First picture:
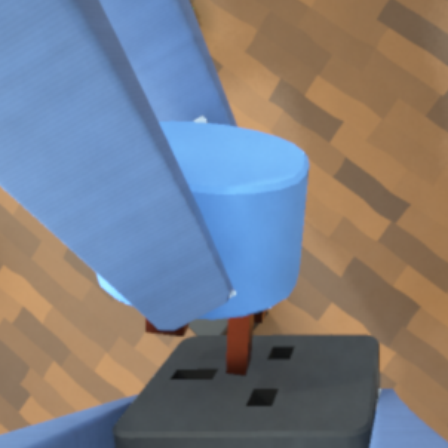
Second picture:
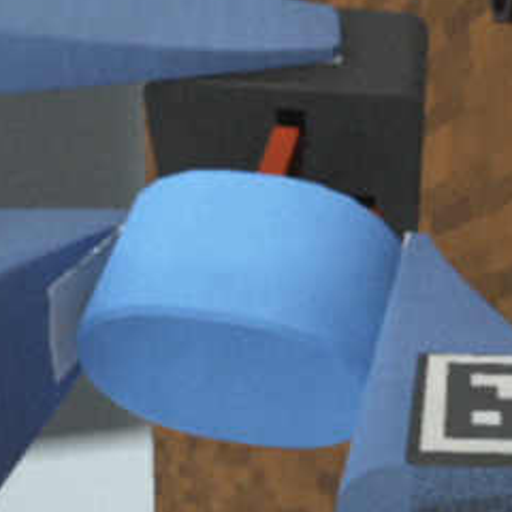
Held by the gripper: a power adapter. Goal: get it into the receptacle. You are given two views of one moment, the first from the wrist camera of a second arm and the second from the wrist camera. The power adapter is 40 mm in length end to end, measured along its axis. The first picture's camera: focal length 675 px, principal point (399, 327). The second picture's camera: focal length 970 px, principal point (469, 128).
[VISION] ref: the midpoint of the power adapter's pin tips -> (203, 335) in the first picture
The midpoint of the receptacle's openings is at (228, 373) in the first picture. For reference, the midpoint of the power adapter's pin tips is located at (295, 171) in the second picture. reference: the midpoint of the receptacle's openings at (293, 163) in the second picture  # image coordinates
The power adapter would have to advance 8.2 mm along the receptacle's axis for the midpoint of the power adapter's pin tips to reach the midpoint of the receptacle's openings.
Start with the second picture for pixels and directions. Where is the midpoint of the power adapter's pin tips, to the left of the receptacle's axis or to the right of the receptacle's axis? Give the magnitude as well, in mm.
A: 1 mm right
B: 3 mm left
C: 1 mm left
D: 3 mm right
A

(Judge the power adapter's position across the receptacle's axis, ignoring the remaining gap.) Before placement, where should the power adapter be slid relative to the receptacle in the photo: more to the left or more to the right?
It should be slid more to the left.

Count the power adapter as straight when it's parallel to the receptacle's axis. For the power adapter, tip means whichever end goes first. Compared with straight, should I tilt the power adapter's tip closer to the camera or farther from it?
Farther from the camera.

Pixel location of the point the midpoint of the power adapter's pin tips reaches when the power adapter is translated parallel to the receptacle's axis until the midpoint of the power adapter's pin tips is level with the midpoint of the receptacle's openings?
(302, 141)

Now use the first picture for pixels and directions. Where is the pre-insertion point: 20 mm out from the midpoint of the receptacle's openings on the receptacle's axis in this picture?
(218, 286)

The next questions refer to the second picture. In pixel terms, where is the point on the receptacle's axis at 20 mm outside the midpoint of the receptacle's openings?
(275, 242)

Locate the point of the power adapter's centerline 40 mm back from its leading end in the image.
(226, 385)

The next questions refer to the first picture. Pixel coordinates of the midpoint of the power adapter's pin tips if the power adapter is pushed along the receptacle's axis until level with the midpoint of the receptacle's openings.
(207, 370)

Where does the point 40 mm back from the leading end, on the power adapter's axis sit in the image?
(206, 151)

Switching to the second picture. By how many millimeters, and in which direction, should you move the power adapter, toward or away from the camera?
5 mm away from the camera

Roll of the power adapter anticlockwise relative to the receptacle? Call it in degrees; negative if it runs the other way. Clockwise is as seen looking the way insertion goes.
3

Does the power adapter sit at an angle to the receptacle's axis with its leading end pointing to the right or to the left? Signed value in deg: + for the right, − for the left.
4

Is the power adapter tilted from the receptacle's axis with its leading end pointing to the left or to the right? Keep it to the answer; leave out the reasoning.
right

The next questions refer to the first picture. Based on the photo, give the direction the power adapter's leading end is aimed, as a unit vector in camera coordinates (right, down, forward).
[-0.15, 0.87, 0.47]

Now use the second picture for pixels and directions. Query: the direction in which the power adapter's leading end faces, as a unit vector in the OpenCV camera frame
[0.13, -0.73, 0.67]

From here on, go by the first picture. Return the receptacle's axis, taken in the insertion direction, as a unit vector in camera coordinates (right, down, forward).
[0.01, 0.93, 0.37]
